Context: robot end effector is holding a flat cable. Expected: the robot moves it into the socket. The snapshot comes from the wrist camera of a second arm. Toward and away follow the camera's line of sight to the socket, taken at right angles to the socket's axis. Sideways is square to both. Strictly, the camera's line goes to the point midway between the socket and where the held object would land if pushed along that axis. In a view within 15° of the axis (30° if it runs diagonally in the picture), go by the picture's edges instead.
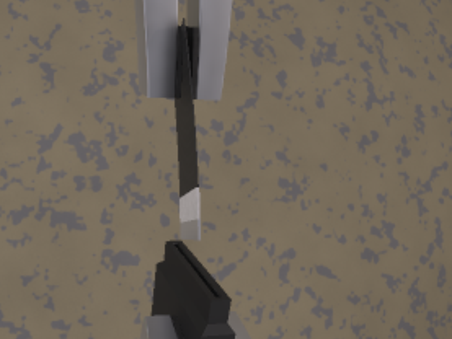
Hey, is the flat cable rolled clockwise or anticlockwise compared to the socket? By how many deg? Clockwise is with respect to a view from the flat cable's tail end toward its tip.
11.1° clockwise
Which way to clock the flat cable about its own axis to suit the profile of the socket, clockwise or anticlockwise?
anticlockwise
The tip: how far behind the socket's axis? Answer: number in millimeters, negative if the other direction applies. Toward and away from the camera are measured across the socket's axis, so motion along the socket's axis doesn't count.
2.5
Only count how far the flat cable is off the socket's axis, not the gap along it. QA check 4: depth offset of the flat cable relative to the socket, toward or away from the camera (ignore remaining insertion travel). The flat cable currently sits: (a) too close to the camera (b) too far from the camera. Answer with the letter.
b
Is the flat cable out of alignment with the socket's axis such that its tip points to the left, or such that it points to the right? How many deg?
6.7° right
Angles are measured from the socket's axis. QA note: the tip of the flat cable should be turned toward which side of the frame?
Left
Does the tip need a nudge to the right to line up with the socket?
yes
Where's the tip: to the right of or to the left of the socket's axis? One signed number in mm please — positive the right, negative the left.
-1.8
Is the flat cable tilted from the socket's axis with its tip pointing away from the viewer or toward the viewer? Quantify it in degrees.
17.8° toward
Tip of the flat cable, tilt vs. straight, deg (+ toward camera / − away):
17.8°
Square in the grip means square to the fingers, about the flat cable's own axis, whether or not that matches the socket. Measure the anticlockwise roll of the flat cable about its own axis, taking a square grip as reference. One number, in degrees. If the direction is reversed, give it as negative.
-11.1
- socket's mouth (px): (194, 266)
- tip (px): (189, 239)
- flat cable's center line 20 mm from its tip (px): (185, 148)
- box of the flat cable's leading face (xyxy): [180, 239, 200, 240]
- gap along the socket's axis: 5.1 mm
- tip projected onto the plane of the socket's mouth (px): (186, 261)
